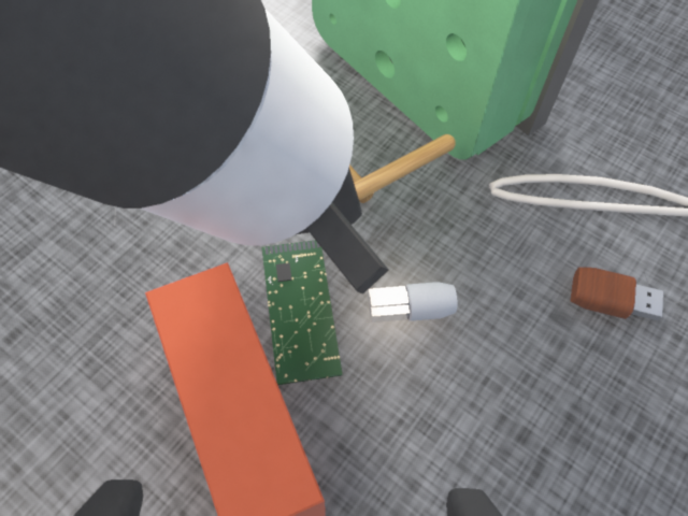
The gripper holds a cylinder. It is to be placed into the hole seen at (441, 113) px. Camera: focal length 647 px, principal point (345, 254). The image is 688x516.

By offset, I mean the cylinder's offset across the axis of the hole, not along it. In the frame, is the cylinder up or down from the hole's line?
It's down from the line in the frame.

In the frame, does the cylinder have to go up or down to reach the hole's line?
It has to go up in the frame.

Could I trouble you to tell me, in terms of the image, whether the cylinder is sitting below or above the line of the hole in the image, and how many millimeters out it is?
Below, 12.2 mm

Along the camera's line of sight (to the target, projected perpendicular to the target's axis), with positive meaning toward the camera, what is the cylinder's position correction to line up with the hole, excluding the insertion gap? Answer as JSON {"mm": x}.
{"mm": -6.6}

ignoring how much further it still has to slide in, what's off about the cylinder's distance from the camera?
it's too close

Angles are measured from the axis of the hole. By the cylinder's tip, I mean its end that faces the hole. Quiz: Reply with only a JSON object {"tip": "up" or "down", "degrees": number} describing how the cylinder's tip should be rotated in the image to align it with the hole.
{"tip": "up", "degrees": 5}

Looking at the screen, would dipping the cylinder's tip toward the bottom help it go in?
No

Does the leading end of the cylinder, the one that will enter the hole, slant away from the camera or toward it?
away
